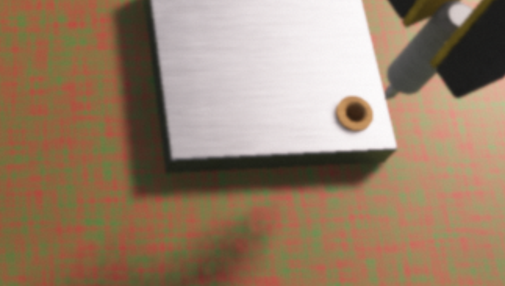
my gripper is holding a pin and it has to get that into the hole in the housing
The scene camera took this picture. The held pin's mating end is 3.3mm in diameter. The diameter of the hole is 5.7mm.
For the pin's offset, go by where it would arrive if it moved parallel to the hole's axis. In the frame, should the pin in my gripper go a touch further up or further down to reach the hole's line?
up

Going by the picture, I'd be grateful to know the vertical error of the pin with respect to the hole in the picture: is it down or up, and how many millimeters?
Down, 4.2 mm

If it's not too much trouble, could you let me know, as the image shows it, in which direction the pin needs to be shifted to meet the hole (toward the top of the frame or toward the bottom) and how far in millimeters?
Toward the top of the frame, 4.2 mm

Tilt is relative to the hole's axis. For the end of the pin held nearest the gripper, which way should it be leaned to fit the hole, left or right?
left

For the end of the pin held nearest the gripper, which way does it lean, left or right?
right

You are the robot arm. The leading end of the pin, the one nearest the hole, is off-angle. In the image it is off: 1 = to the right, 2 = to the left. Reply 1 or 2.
2

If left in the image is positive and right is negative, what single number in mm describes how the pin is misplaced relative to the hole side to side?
-1.7 mm

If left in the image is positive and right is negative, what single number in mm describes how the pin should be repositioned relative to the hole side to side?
+1.7 mm

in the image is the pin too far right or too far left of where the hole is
too far right
